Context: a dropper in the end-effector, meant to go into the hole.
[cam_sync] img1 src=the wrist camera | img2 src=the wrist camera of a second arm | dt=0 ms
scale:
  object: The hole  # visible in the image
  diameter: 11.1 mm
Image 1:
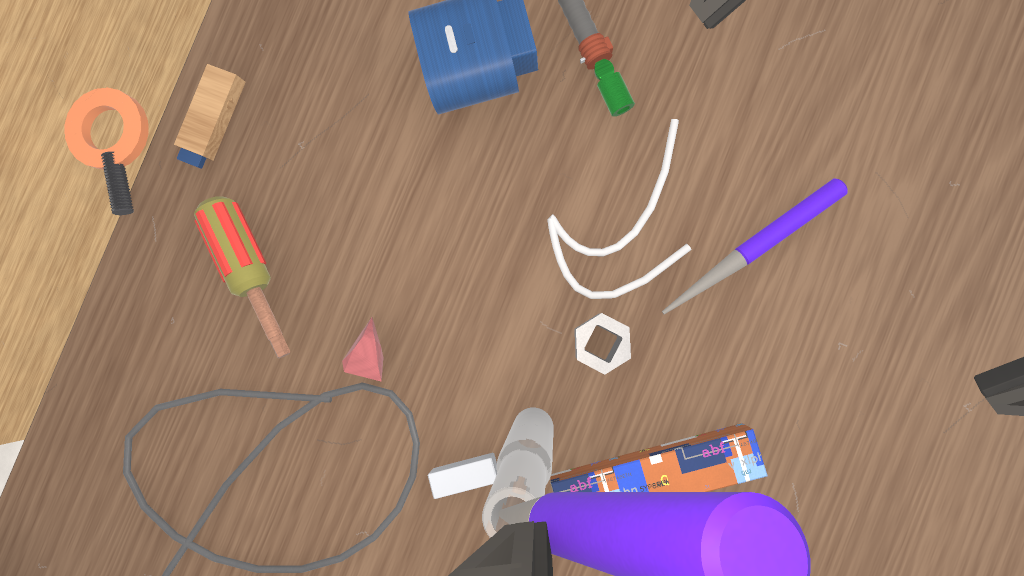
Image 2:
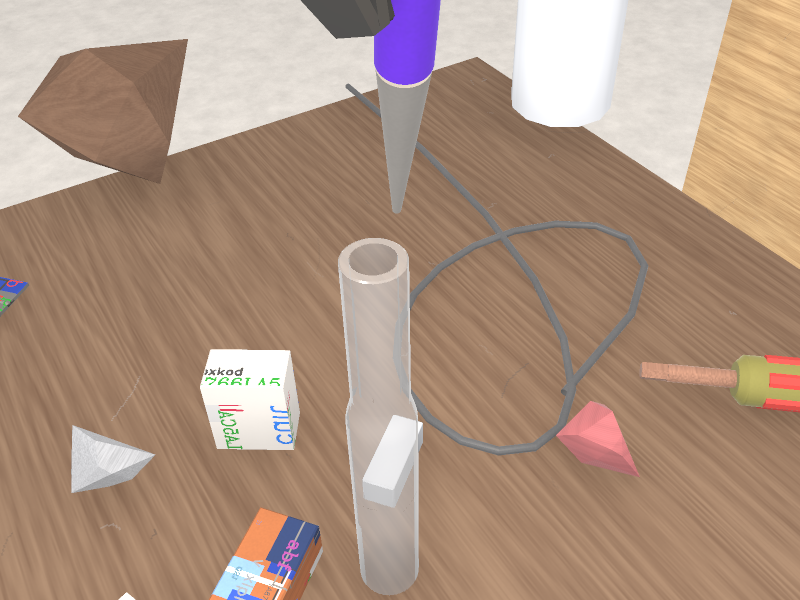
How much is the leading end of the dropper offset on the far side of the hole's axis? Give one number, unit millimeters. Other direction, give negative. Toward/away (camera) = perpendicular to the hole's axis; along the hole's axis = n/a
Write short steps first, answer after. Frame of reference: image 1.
Image 1: tip at (502, 513), hole at (512, 518)
Image 2: tip at (396, 209), hole at (373, 259)
Let g be the gap along the axis, d the offset away from image 1's camera, and s the offset to the right in image 1
s ≈ -2.7 mm
In image 1 it looks -0.4 mm out along the axis: 0.31 g + 0.95 d + 0.02 s = -0.4
In image 2 it looks 10.0 mm out along the axis: 0.76 g + 0.52 d - 0.38 s = 10.0
Solving: g = 15.5 mm, d = -5.4 mm
Final answer: -5.4
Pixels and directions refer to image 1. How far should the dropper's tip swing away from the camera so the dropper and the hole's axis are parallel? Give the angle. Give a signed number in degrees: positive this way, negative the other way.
-19
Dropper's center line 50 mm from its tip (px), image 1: (564, 524)
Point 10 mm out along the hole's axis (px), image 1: (509, 531)
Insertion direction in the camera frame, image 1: [0.08, 0.06, 1.00]
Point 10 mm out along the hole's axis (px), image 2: (371, 223)
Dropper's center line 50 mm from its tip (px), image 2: (405, 42)
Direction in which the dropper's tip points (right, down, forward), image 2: [-0.04, 0.41, 0.91]
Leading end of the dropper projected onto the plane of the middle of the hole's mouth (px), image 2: (398, 266)
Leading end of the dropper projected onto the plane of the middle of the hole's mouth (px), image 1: (507, 494)
